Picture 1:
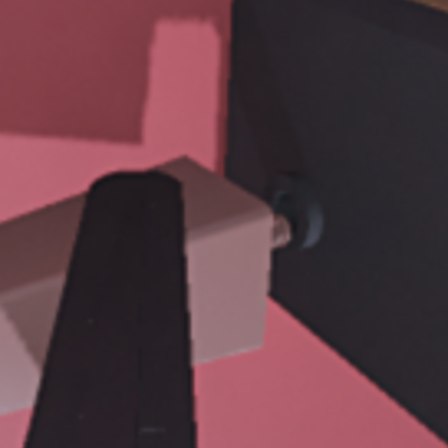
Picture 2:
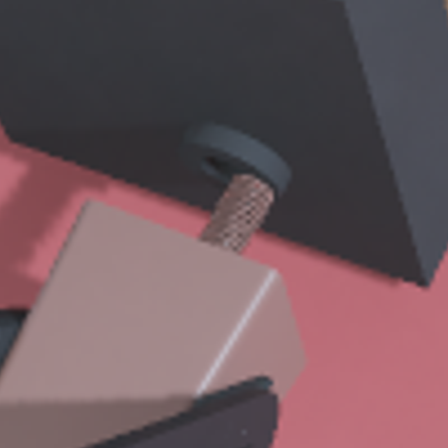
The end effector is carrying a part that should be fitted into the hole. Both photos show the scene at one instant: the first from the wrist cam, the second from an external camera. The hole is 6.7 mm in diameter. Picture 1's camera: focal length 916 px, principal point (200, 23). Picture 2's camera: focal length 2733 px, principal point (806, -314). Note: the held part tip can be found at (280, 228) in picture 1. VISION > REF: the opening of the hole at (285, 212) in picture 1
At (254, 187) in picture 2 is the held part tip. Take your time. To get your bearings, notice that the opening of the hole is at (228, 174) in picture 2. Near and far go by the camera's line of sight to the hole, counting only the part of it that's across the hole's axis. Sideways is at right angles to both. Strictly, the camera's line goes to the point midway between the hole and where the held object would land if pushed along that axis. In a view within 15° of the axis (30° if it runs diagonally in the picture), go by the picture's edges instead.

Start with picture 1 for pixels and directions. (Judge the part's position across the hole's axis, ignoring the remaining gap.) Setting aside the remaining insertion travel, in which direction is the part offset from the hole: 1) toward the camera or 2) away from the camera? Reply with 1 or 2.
2
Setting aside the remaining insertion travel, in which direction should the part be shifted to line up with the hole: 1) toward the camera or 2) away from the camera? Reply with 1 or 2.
1
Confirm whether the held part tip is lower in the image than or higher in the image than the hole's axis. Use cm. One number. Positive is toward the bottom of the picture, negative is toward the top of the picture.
0.28
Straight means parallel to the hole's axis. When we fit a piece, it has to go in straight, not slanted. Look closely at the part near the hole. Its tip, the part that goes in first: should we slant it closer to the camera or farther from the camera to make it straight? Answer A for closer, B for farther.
A
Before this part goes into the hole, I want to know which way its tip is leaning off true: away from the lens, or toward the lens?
Away from the lens
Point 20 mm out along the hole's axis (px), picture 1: (194, 237)
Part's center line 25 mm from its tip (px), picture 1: (171, 263)
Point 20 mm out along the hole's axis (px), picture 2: (154, 314)
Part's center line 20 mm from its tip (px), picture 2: (175, 322)
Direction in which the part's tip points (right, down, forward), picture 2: [0.37, -0.72, 0.58]
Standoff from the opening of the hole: 0.03 cm
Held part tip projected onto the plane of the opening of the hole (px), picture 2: (255, 184)
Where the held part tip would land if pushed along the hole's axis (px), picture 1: (282, 228)
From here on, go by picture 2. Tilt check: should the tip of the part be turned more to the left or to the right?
left
